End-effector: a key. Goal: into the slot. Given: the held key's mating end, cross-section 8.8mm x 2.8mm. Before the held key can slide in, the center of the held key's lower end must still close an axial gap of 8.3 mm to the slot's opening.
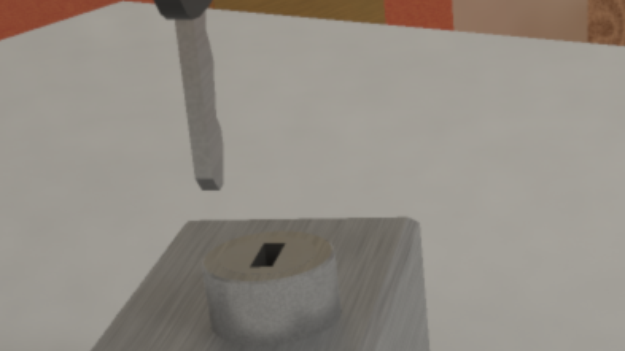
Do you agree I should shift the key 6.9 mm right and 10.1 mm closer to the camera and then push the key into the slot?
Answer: No. Roll the key 2 degrees clockwise, as seen from its top. Then make that move, and guide it straight in.
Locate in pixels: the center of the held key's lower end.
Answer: (212, 187)
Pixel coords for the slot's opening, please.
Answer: (268, 255)
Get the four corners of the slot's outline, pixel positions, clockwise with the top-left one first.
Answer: (263, 243), (286, 243), (272, 267), (249, 267)
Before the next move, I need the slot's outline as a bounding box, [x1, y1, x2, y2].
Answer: [249, 243, 286, 267]
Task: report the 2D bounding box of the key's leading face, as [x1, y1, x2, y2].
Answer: [202, 184, 223, 190]
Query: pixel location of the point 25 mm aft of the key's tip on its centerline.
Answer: (193, 27)
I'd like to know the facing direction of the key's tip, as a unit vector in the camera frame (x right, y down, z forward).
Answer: [0.03, 0.88, 0.48]
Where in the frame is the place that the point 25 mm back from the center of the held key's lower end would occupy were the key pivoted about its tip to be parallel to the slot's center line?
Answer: (188, 27)
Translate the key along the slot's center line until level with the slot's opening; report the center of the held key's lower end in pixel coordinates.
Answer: (220, 237)
